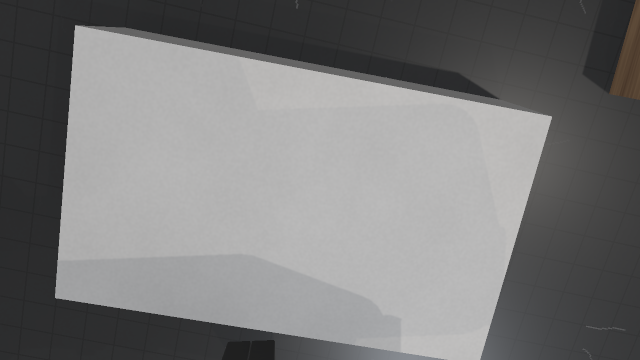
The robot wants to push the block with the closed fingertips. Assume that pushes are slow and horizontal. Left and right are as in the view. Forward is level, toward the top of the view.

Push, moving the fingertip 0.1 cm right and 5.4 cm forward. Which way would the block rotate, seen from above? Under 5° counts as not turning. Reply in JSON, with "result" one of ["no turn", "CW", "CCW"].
{"result": "CW"}

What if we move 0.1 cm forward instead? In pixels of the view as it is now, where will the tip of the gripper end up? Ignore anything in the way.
(252, 355)
